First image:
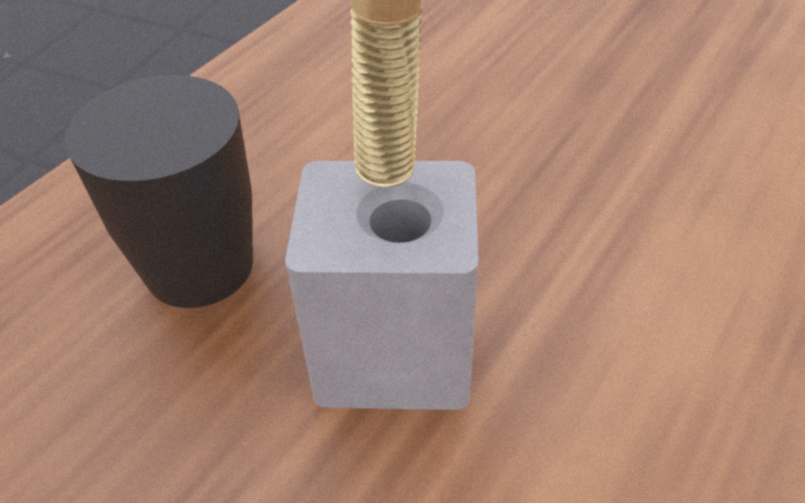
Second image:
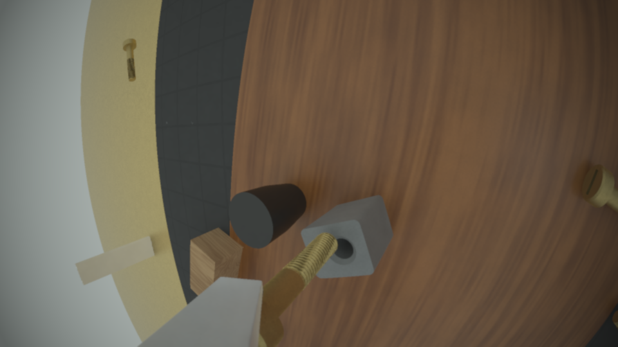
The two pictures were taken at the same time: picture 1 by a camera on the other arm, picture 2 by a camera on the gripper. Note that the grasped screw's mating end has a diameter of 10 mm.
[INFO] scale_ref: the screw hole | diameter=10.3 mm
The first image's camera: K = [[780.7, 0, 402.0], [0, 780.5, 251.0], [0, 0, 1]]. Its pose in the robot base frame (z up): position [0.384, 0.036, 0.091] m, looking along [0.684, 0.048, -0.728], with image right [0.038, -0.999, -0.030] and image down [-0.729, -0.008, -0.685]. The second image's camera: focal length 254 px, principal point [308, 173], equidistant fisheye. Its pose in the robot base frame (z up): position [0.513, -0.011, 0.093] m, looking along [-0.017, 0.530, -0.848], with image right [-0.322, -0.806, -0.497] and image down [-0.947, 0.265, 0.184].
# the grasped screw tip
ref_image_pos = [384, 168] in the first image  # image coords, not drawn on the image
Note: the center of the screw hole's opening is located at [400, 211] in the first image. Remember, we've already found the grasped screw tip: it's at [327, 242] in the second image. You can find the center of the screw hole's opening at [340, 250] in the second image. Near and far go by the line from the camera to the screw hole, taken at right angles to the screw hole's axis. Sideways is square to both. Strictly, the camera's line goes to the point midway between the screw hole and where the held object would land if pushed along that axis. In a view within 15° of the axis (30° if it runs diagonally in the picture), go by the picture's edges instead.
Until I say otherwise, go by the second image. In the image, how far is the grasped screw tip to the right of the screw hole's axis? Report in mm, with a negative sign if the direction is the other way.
-6.6

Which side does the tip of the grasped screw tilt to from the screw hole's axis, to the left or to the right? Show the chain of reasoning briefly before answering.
Tip at [327, 242]
30 mm back along its center line: [291, 280]
If it were straight, that would be at [286, 278]
The difference has a component of 4.6 px to the right
At about 3.04 px/mm, that's 4.6 / 3.04 = 1.5 mm
Its tail end leans asin(1.5 / 30) = 3° that way, so its tip points to the left
Answer: Left

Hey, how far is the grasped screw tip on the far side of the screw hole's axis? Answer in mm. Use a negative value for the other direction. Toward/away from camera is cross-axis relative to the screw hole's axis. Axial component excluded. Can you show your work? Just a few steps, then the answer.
The second image: tip at [327, 242], screw hole at [340, 250]
The first image: tip at [384, 168], screw hole at [400, 211]
Let g be the gap along the axis, d the offset away from the second image's camera, and s the offset to the right in the second image
s ≈ -6.6 mm
In the second image it looks 1.2 mm out along the axis: 0.59 g + 0.81 d + 0.04 s = 1.2
In the first image it looks 7.2 mm out along the axis: 0.72 g - 0.33 d - 0.61 s = 7.2
Solving: g = 3.9 mm, d = -1.1 mm
Answer: -1.1
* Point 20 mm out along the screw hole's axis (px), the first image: [395, 111]
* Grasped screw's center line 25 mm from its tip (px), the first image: [385, 36]
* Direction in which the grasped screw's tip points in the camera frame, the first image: [-0.03, 0.66, 0.75]
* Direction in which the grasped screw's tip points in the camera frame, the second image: [0.44, -0.19, 0.88]
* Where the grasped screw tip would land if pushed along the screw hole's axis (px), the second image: [331, 238]
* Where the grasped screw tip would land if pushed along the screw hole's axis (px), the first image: [385, 186]

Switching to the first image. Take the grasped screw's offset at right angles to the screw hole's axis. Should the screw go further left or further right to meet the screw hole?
right
